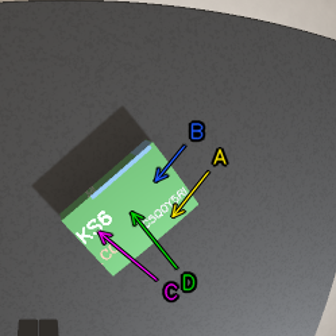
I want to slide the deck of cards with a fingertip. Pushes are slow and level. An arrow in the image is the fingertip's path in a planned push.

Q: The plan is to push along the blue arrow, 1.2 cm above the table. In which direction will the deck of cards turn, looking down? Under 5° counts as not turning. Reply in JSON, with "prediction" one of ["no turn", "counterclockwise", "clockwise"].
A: {"prediction": "no turn"}
